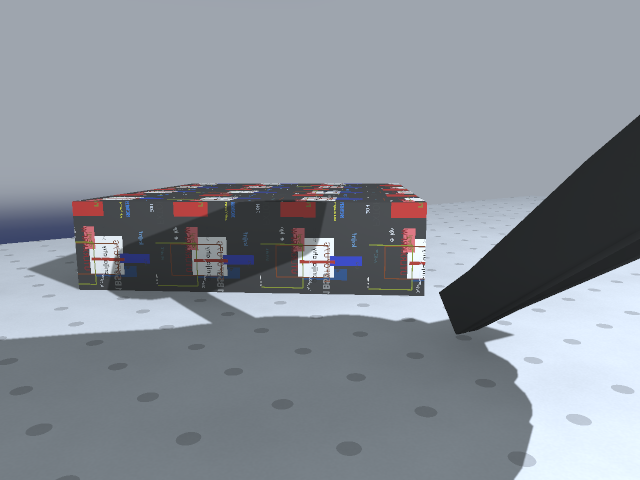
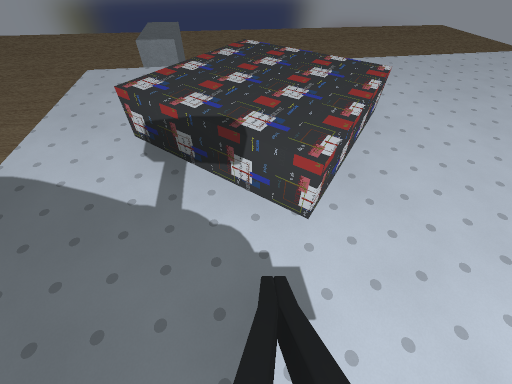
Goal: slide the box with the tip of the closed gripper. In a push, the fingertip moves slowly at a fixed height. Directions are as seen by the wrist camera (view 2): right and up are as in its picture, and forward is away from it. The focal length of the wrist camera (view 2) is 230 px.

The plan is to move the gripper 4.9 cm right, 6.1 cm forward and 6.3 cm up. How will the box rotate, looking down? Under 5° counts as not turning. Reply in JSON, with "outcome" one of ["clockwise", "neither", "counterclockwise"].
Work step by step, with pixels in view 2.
The push goes from (273, 292) to (333, 171).
In view 2, it goes mostly up.
The center of mass is at (266, 100). Projected to the push's height, it's at (265, 113).
The push's line passes right of the center of mass.
Pushing up, right of the center of mass, turns it counterclockwise.
Answer: {"outcome": "counterclockwise"}
